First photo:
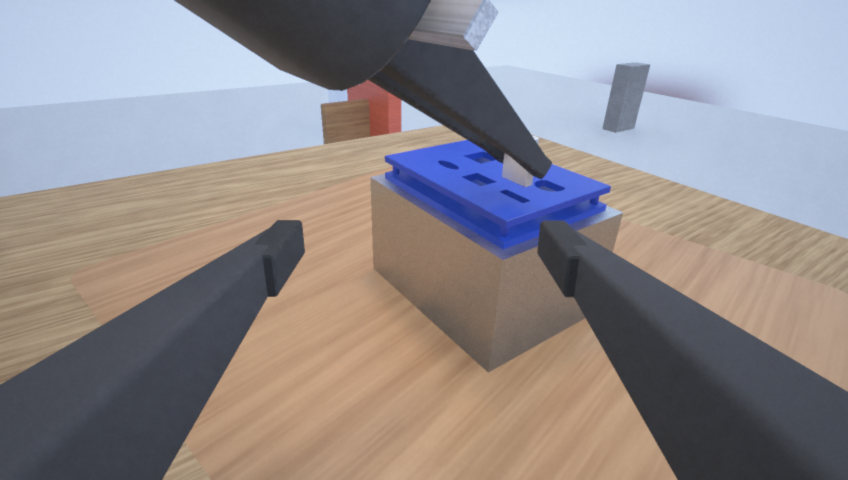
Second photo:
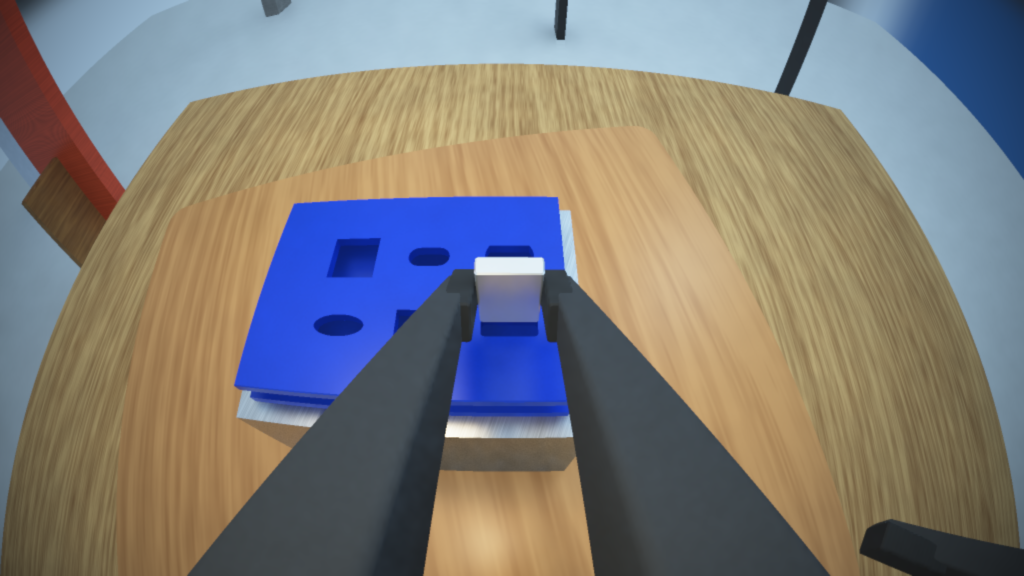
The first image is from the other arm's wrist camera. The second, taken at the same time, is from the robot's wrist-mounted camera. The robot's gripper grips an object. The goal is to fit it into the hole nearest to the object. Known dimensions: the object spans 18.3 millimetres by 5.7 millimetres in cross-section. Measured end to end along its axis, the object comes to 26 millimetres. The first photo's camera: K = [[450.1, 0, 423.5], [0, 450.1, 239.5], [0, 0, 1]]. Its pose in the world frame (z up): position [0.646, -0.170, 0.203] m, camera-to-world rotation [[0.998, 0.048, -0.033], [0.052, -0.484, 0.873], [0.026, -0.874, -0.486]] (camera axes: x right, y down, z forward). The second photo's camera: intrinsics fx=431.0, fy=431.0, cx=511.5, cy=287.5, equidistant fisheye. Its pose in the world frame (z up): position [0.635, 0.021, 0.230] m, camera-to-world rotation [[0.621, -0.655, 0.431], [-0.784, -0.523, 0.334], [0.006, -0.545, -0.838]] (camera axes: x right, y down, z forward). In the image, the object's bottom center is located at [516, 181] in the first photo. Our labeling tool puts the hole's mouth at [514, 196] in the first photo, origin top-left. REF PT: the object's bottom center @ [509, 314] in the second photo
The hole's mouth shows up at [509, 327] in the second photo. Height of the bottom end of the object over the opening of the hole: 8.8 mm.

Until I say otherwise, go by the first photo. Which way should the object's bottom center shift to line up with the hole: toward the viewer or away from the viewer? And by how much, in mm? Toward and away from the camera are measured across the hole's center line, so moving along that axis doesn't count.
0.0 mm
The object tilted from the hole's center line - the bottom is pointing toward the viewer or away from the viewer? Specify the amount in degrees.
0°
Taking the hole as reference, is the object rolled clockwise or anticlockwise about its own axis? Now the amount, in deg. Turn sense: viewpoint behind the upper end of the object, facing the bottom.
0°
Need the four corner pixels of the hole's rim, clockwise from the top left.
[498, 191], [506, 189], [531, 200], [522, 203]
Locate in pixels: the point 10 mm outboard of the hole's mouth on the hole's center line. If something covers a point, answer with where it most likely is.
[516, 179]
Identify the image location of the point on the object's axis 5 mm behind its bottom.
[517, 172]
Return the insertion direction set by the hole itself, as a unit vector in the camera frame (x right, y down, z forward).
[-0.03, 0.87, 0.49]
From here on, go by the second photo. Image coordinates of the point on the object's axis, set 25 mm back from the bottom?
[509, 267]
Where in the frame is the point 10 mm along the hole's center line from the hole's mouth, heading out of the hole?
[509, 312]
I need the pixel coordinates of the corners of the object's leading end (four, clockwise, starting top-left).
[481, 307], [537, 307], [537, 321], [481, 321]
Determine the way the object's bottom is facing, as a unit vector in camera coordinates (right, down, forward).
[-0.01, 0.55, 0.84]
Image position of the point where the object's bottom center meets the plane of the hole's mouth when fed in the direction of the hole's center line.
[509, 327]
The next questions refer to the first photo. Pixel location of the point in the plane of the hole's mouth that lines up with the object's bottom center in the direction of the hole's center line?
[514, 196]
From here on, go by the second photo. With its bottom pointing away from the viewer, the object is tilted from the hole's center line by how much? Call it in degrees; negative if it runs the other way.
0
